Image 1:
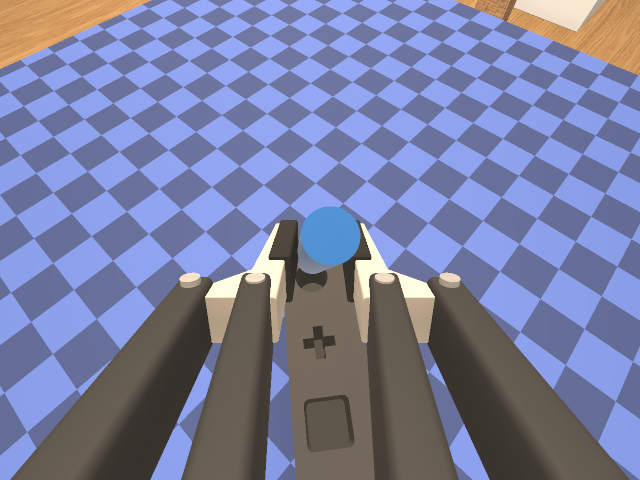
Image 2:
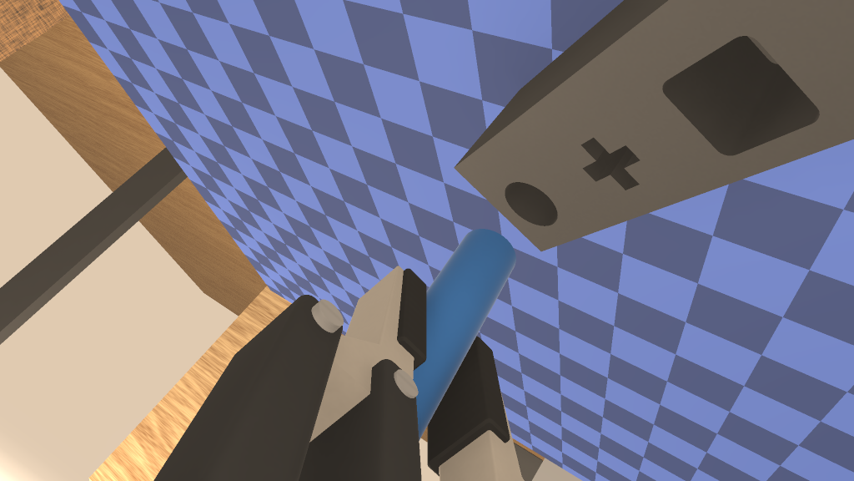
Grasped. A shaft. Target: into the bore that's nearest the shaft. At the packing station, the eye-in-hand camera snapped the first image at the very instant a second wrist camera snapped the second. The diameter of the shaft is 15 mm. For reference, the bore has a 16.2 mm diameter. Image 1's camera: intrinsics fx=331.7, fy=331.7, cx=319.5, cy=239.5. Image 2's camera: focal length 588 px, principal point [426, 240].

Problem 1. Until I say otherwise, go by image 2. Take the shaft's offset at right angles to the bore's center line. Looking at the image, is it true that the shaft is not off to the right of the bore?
Yes
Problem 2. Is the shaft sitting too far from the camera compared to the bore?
Yes
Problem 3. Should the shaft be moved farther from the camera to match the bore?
No
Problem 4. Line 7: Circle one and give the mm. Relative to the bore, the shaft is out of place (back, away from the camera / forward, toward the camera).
Back, away from the camera, 1.2 mm
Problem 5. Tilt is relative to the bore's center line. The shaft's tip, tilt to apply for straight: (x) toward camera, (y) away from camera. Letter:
x
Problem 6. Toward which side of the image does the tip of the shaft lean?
Left
